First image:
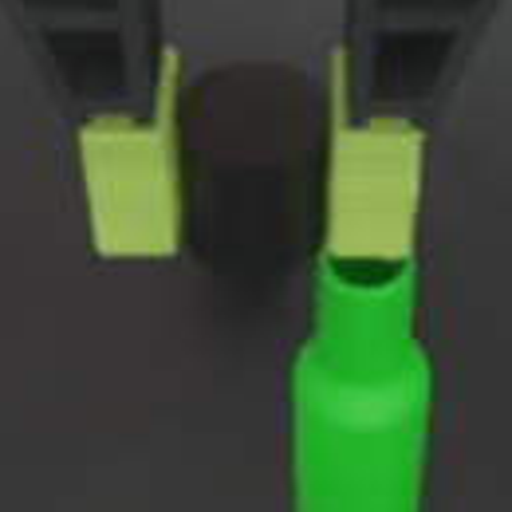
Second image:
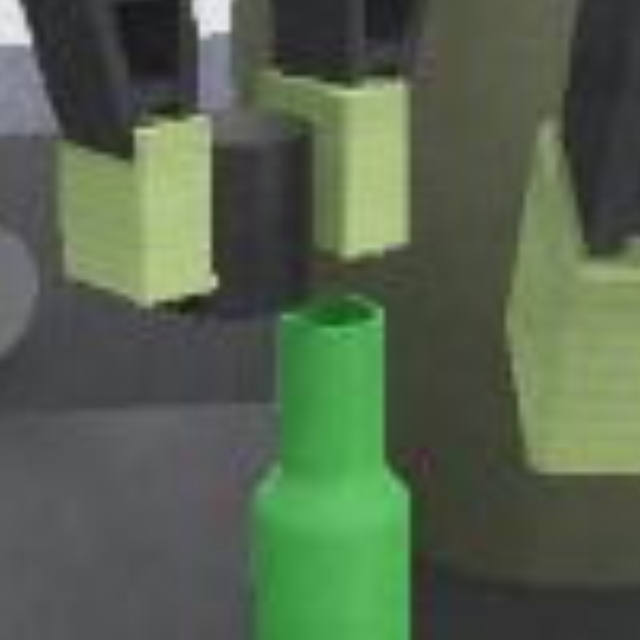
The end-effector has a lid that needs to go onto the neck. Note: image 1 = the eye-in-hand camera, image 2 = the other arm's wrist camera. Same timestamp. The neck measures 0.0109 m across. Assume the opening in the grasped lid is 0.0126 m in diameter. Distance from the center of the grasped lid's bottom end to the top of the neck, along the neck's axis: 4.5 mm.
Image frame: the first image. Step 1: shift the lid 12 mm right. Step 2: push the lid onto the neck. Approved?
Yes. It's already straight, so go ahead.

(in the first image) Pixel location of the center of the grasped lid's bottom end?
(255, 229)

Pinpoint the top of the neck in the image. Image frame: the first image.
(365, 258)

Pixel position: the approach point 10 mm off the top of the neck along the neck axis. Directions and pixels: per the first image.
(368, 195)

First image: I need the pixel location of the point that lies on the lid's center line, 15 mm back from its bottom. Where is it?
(253, 128)

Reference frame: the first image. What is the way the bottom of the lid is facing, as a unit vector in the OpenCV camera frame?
[0.02, 0.68, 0.73]

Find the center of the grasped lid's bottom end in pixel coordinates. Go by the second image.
(234, 294)

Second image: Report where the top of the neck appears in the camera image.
(331, 311)

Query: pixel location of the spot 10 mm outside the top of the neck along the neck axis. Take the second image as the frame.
(330, 218)

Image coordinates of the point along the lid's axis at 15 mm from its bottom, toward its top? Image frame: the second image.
(233, 148)

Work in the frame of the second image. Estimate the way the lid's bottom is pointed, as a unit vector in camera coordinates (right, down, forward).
[0.04, 0.93, 0.36]

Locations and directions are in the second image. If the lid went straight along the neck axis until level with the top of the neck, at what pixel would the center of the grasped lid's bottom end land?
(235, 337)

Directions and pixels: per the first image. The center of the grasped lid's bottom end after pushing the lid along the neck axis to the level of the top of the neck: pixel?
(257, 256)
